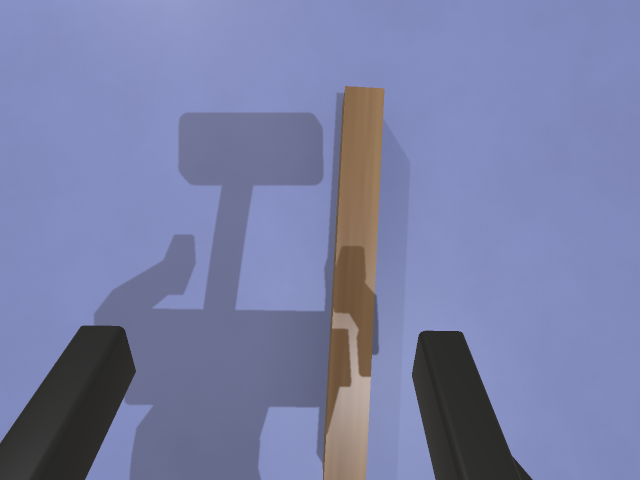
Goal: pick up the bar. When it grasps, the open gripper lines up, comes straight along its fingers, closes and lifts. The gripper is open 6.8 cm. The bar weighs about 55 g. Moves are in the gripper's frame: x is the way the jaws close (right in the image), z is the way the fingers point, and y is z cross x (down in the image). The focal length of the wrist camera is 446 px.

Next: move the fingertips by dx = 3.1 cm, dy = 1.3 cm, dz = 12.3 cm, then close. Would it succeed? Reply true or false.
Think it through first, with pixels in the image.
Open fingertips: [292, 191] and [429, 193]
Their height above the table: 1.7 cm
Way in: clear.
The fingers overlap it by 1.4 cm from their tips.
Width at the pads: 1.9 cm
Once gripped, the pads press on it head-on.
Weight: about 55 g
Center of mass: [352, 280]
The pads can hold that.
Answer: true
